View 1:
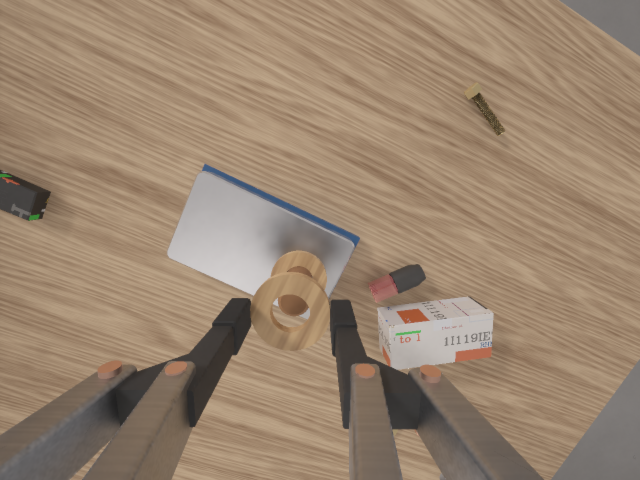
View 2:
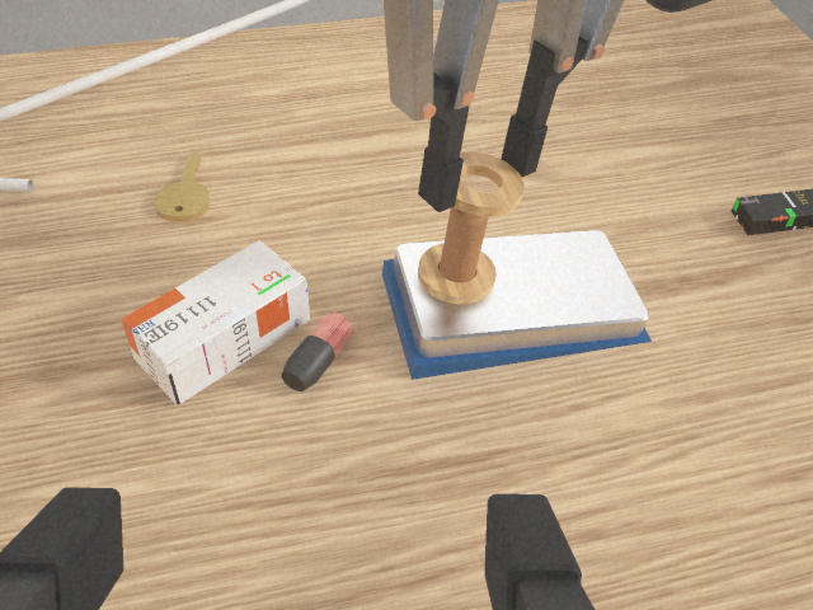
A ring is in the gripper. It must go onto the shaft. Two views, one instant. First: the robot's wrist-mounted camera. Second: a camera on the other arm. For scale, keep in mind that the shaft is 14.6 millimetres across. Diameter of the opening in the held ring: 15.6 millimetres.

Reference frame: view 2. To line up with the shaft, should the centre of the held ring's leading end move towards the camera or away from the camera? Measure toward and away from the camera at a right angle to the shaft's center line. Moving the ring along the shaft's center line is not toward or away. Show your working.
View 2: leading end at [478, 188], shaft at [470, 208]
View 1: leading end at [291, 309], shaft at [293, 302]
Let g be the gap along the axis, d the offset away from view 2's camera, and s the offset to the right in view 2
s ≈ 1.3 mm
In view 2 it looks 7.6 mm out along the axis: 0.78 g + 0.63 d = 7.6
In view 1 it looks -0.3 mm across the axis (right is positive): -0.6 d - 0.8 s = -0.3
Solving: g = 10.7 mm, d = -1.2 mm
So: away

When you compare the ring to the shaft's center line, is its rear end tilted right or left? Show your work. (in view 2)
Leading end at [478, 188]
10 mm back along its center line: [484, 166]
If it were straight, that would be at [483, 166]
The difference has a component of 1.3 px right
At about 2.85 px/mm, that's 1.3 / 2.85 = 0.5 mm
Its rear end leans asin(0.5 / 10) = 3° that way, so its leading end points left
So: right
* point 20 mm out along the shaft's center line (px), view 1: [289, 324]
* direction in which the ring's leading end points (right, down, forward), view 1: [0.03, -0.15, 0.99]
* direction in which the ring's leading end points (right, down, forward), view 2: [-0.14, 0.67, 0.72]
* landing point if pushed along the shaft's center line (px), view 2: [473, 211]
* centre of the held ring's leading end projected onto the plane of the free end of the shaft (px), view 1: [293, 298]

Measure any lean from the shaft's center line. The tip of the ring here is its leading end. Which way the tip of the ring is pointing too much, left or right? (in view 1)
It points too much to the right.

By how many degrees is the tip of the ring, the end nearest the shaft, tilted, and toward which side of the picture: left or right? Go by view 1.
2° to the right
